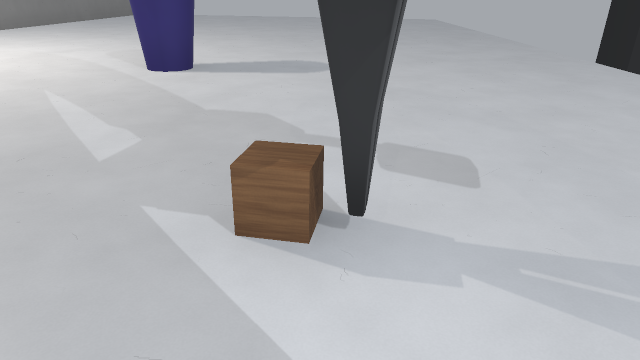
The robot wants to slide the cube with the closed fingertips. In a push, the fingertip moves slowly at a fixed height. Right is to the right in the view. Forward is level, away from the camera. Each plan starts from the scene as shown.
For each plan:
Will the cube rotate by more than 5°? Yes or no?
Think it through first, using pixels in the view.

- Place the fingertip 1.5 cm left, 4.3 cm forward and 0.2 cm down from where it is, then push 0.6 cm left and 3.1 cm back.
Center of mass: [280, 189]
Path: [320, 173] to [306, 201]
Looking along the push, its line passes 1.0 cm left of the center of mass.
Pushing on the left turns it clockwise.
Answer: Yes

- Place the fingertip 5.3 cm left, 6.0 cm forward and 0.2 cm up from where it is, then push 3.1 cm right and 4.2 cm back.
Center of mass: [280, 189]
Path: [248, 153] to [304, 187]
Looking along the push, its line passes 1.4 cm left of the center of mass.
Pushing on the left turns it clockwise.
Answer: Yes
